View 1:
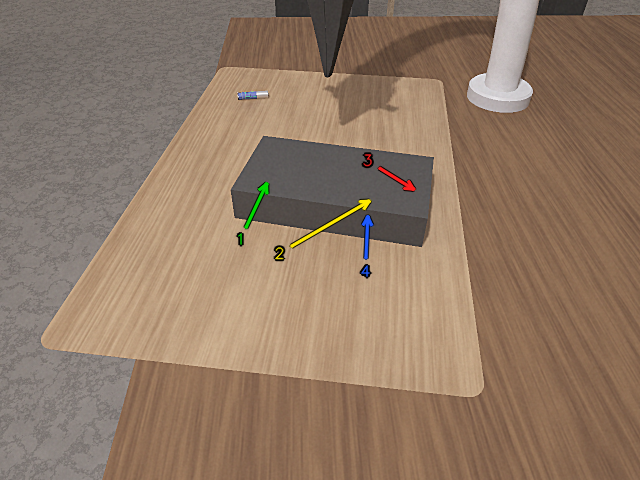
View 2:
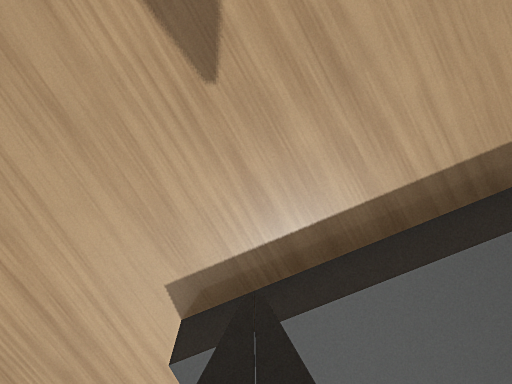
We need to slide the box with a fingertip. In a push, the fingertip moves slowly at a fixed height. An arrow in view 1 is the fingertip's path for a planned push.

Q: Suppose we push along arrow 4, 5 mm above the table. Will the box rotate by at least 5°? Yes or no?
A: Yes
